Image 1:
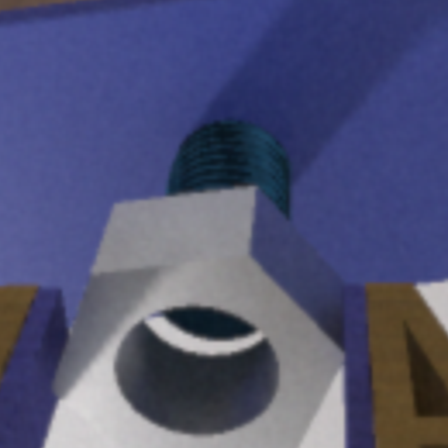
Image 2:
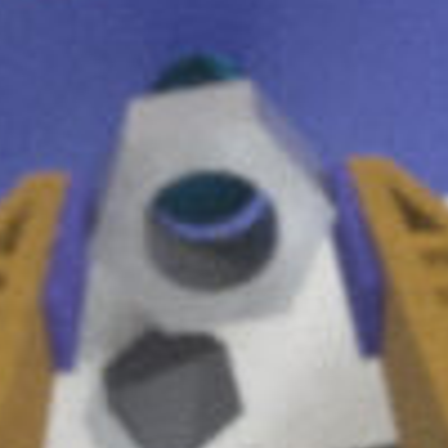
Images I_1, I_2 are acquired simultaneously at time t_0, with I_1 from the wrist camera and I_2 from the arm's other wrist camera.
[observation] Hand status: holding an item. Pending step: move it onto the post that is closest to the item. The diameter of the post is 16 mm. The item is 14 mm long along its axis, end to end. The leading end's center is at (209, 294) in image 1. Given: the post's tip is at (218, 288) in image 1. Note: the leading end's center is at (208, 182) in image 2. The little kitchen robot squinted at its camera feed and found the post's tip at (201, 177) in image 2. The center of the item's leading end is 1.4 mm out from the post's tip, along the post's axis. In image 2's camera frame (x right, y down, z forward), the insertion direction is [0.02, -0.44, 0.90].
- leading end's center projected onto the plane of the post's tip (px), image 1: (210, 287)
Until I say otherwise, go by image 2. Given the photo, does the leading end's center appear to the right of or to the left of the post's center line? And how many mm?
right, 0.8 mm
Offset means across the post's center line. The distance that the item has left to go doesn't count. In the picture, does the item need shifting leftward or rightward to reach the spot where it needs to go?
It needs shifting leftward.
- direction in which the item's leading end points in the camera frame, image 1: [-0.02, -0.52, 0.85]
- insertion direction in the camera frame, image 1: [-0.03, -0.52, 0.85]
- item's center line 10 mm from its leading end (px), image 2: (210, 218)
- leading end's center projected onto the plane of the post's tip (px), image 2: (208, 177)
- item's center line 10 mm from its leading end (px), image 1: (200, 350)
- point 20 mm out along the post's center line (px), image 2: (201, 254)
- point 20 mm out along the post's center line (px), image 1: (204, 406)
